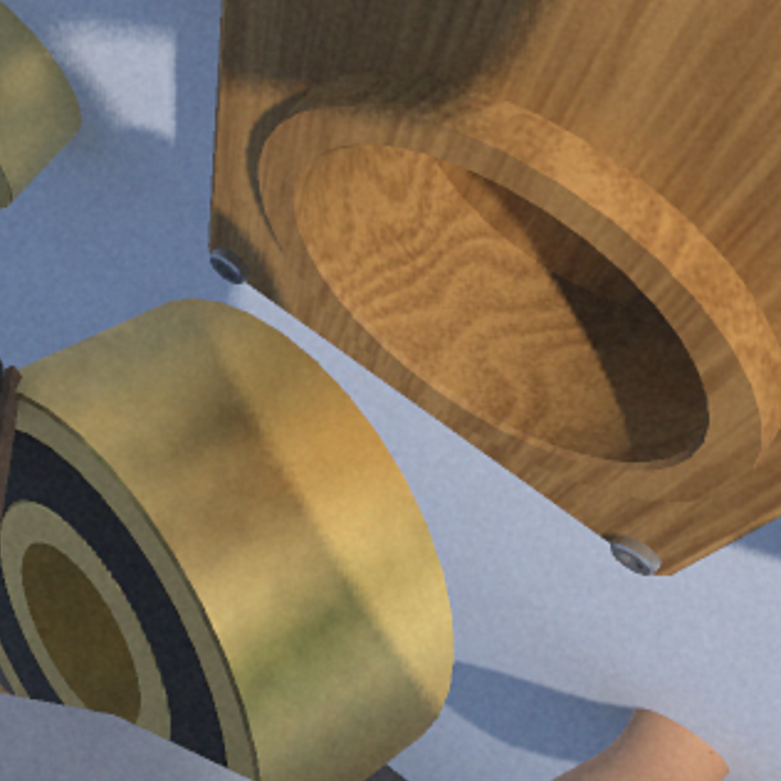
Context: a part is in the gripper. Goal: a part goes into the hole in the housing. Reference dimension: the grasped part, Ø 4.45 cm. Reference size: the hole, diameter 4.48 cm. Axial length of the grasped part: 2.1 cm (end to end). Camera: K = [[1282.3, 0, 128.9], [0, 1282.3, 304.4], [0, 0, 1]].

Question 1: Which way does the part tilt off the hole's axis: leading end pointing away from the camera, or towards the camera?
Away
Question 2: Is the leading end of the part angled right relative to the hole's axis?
Yes
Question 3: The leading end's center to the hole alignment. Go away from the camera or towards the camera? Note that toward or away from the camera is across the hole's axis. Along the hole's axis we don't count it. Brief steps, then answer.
Leading end at x=261, y=527, hole at x=482, y=316
Gap along the axis ≈ 30.9 mm
Pushed straight in, it lands at x=453, y=283
Its miss has a component of 8.7 px towards the camera
Scale that way ≈ 4.48 px/mm
Offset = 8.7 / 4.48 = 1.9 mm
Answer: Away
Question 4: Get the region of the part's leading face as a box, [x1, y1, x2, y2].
[114, 298, 452, 751]
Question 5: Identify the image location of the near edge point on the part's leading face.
x=373, y=427
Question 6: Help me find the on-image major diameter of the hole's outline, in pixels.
471 px
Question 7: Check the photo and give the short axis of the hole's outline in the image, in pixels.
203 px
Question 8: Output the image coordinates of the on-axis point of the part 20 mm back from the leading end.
x=83, y=631
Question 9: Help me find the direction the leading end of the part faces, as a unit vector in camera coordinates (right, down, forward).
[0.79, -0.35, 0.50]
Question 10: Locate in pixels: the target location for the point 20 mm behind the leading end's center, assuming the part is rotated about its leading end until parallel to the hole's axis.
x=122, y=704
